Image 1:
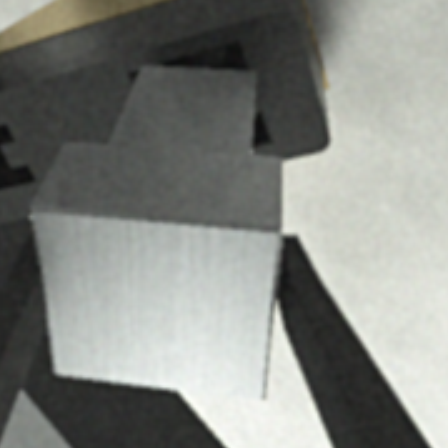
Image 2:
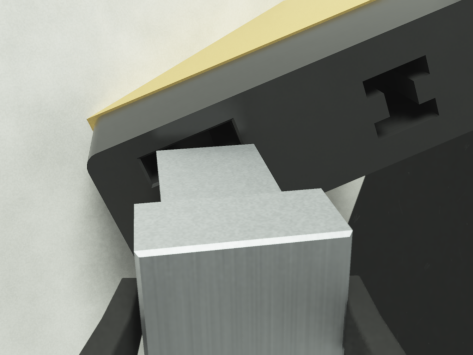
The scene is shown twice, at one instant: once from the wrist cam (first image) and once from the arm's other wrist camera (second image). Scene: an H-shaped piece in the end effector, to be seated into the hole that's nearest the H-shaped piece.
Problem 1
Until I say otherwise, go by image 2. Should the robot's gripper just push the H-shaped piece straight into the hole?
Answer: Not yet. Turn the H-shaped piece 19.8° counterclockwise, as seen from its rear end. Then push it straight in.
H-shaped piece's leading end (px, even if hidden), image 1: [198, 117]
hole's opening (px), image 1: [200, 107]
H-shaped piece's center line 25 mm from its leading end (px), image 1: [189, 158]
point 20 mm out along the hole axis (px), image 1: [193, 137]
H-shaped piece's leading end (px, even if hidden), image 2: [207, 190]
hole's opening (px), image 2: [204, 181]
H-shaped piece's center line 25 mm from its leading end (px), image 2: [215, 220]
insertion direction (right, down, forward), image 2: [-0.17, -0.39, 0.91]
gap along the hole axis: 8 mm
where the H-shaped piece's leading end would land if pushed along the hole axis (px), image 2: [204, 182]
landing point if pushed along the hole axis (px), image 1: [200, 106]
